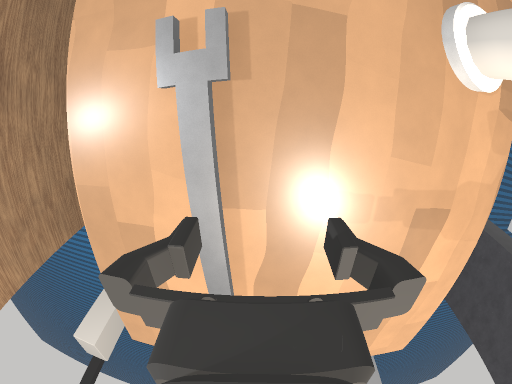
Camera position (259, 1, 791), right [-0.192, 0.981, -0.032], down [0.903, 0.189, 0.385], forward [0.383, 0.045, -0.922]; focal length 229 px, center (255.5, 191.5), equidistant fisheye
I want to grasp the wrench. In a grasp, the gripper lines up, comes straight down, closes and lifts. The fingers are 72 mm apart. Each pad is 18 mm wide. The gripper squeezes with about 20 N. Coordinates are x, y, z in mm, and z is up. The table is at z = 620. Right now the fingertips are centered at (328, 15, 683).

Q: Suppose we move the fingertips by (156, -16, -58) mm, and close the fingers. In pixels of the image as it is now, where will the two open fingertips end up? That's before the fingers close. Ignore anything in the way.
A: (191, 309) and (252, 313)

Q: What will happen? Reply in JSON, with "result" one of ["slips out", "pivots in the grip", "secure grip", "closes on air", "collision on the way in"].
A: {"result": "slips out"}
